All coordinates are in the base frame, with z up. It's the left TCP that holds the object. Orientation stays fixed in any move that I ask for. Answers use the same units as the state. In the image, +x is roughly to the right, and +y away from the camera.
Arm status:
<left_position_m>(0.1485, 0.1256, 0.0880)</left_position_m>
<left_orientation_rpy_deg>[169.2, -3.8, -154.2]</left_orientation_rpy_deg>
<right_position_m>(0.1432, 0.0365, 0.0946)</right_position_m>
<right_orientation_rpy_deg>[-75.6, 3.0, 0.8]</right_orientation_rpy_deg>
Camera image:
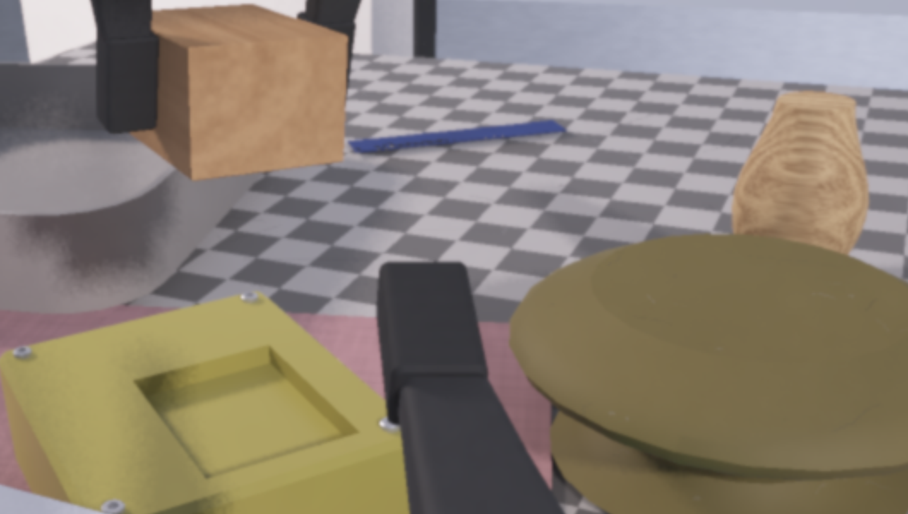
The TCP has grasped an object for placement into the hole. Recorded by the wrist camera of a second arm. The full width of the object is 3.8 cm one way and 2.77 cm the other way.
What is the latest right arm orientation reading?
[-75.6, 3.0, 0.8]
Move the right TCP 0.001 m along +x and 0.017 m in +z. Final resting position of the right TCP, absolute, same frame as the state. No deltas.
(0.1442, 0.0365, 0.1116)
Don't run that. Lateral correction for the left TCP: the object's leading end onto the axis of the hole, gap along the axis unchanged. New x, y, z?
(0.1474, 0.1262, 0.0880)
